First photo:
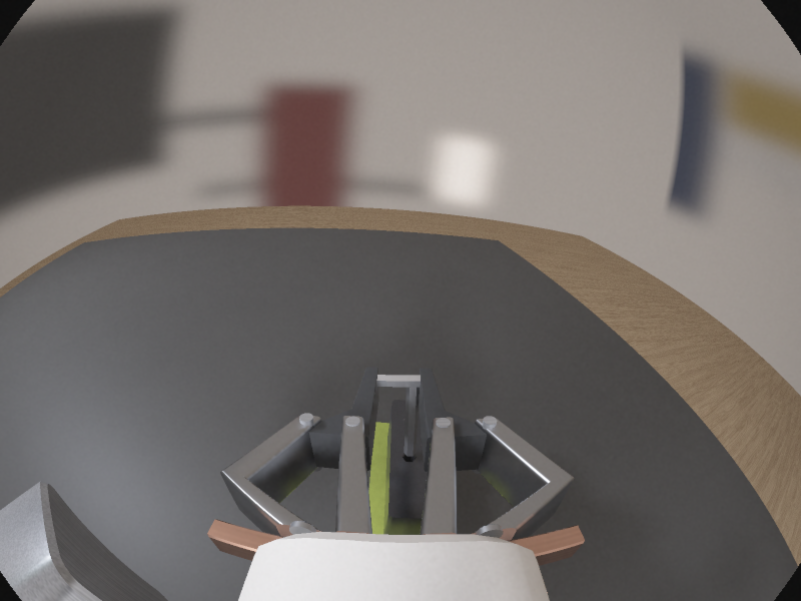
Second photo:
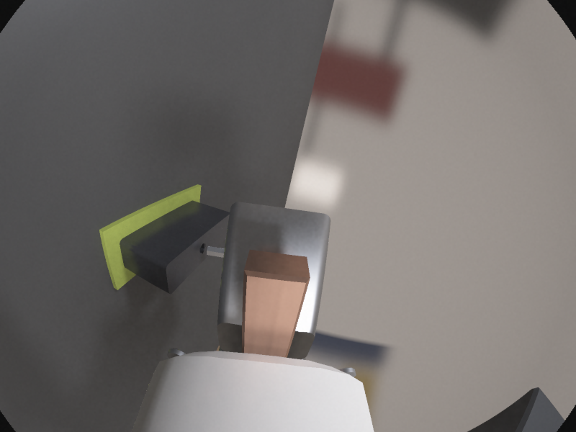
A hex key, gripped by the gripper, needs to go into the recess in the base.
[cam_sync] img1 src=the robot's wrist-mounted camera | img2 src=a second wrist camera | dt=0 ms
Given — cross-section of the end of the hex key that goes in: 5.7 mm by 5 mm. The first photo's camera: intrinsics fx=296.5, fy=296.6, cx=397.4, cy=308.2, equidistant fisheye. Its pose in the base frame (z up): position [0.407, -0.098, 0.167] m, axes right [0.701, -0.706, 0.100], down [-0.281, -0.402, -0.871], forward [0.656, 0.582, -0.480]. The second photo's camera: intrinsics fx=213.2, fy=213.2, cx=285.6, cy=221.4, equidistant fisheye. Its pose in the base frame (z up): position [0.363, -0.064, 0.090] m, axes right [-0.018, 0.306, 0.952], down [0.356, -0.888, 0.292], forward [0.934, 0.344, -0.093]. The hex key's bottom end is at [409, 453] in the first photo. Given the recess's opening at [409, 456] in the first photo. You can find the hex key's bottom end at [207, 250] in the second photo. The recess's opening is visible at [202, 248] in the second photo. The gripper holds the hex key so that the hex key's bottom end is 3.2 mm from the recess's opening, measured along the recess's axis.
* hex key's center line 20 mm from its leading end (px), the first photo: [411, 422]
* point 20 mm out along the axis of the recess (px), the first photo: [414, 433]
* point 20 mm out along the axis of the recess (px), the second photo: [233, 260]
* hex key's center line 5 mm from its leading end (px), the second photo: [215, 251]
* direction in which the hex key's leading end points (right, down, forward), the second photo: [-0.99, -0.13, -0.06]
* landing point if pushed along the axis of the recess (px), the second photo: [202, 248]
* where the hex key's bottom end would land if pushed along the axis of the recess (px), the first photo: [408, 456]
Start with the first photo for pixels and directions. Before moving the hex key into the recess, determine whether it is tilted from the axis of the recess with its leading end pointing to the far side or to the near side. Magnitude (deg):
11° to the near side
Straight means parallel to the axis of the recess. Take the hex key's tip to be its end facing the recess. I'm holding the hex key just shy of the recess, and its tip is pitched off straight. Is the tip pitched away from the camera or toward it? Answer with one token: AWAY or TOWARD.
TOWARD
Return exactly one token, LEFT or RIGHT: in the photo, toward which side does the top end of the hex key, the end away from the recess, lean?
LEFT
